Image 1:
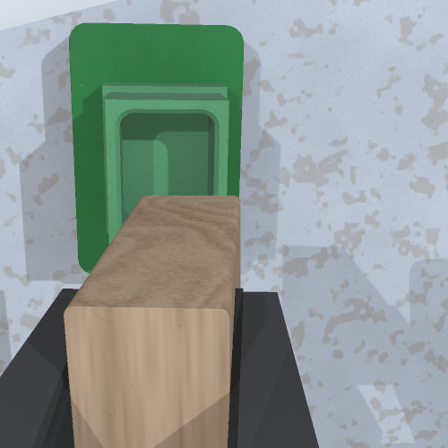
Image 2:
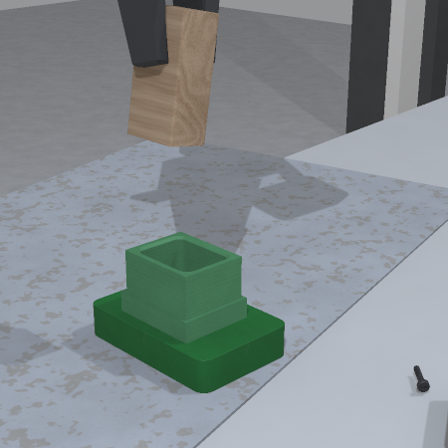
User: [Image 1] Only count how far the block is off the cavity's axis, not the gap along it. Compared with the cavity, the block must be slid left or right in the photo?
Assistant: Left

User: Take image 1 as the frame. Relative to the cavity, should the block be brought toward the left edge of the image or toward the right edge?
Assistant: It should be brought toward the left edge.

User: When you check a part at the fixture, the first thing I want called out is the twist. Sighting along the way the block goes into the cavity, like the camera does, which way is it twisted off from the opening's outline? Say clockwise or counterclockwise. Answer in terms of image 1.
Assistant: counterclockwise

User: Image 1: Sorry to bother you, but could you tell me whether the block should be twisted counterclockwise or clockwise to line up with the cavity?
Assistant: Clockwise

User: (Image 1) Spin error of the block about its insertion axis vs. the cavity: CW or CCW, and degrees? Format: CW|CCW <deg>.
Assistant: CCW 2

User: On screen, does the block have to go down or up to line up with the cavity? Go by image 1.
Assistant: Up

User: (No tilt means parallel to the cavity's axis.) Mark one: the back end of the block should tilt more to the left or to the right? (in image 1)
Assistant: right

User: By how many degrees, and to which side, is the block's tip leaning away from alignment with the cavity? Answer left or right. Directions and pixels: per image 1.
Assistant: 9 degrees, right
